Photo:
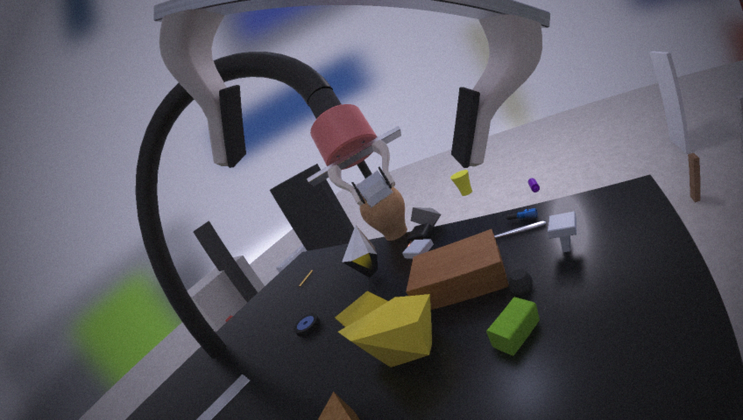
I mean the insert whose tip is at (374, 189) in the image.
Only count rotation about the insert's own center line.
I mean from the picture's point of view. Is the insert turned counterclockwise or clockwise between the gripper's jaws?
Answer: Counterclockwise

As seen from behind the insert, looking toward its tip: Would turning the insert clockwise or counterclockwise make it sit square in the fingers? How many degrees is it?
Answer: Counterclockwise, 6°

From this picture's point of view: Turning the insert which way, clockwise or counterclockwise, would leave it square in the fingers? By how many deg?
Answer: Clockwise, 6°
